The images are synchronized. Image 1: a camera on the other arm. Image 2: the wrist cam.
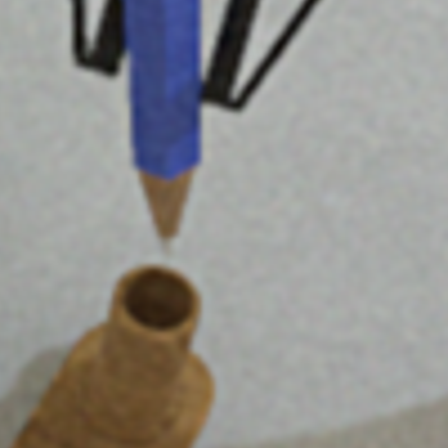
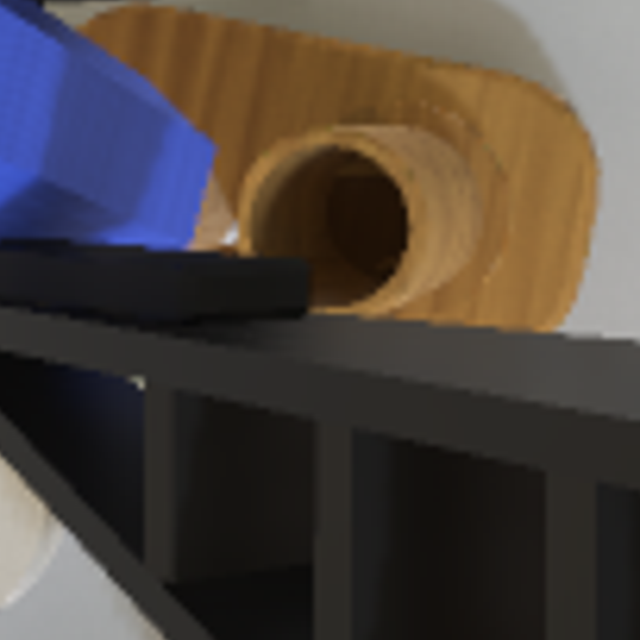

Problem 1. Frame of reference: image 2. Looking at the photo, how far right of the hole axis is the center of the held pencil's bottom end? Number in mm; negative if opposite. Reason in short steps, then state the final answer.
Leading end at (230,234), hole at (328,226)
Gap along the axis ≈ 16.0 mm
Pushed straight in, it lands at (286,223)
Its miss has a component of 41.9 px left
Scale that way ≈ 13.93 px/mm
Offset = 41.9 / 13.93 = 3.0 mm
So: -3.0
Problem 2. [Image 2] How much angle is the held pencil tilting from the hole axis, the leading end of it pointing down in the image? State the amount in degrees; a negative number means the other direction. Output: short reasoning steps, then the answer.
Leading end at (230,234)
30 mm back along its center line: (86,159)
If it were straight, that would be at (83,263)
The difference has a component of 103.3 px up in the image
At about 19.64 px/mm, that's 103.3 / 19.64 = 5.3 mm
Its tail end leans asin(5.3 / 30) = 10° that way, so its leading end points down in the image
So: 10
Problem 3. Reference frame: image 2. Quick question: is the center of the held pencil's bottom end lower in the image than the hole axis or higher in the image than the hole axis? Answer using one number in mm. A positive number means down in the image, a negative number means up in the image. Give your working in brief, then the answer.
Leading end at (230,234), hole at (328,226)
Gap along the axis ≈ 16.0 mm
Pushed straight in, it lands at (286,223)
Its miss has a component of 2.6 px up in the image
Scale that way ≈ 14.19 px/mm
Offset = 2.6 / 14.19 = 0.2 mm
So: -0.2
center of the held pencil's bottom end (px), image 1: (168,255)
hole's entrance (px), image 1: (157,299)
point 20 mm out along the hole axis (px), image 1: (178,224)
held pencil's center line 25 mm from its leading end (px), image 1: (165,146)
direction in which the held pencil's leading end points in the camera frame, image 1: [0.14, 0.66, 0.74]
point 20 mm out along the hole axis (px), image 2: (261,241)
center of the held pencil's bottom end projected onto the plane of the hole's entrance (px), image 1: (151,314)
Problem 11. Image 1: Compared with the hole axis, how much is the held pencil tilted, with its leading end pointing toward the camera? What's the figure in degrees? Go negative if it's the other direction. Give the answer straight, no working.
0
